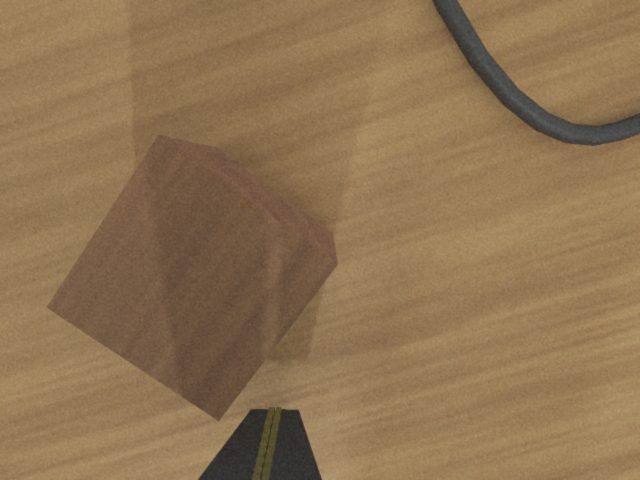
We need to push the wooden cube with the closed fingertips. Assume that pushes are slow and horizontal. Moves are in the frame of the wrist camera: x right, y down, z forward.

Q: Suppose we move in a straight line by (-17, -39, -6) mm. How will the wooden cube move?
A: It slides, and turns clockwise by about 25° (seen from above).
